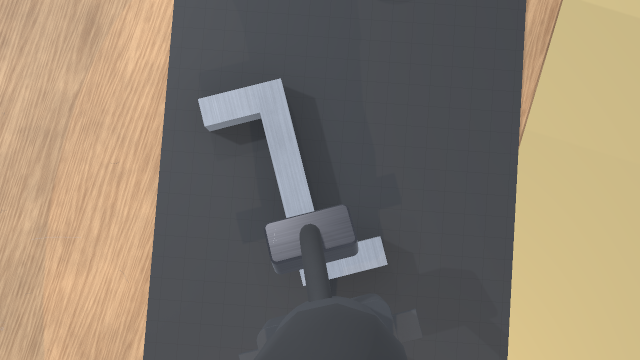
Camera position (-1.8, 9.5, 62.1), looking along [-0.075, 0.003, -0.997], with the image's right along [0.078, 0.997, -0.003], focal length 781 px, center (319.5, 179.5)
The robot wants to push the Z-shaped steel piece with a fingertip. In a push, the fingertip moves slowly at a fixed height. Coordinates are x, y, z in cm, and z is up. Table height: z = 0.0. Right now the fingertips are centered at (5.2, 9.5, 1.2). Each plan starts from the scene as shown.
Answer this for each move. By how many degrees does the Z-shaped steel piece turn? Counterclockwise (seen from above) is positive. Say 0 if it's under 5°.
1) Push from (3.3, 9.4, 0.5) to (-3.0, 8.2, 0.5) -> 0
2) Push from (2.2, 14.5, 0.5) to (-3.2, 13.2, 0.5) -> 11
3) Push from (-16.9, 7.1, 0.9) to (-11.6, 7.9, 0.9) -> 0
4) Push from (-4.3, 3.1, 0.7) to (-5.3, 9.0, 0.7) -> 17
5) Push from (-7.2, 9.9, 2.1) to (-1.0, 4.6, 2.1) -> -26
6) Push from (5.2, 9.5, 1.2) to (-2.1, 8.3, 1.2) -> 0
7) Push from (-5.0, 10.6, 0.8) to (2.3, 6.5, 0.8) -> -21
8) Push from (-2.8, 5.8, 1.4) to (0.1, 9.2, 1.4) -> 11
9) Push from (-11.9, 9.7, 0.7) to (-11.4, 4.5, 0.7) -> 21
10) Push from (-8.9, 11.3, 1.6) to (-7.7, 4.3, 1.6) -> 26
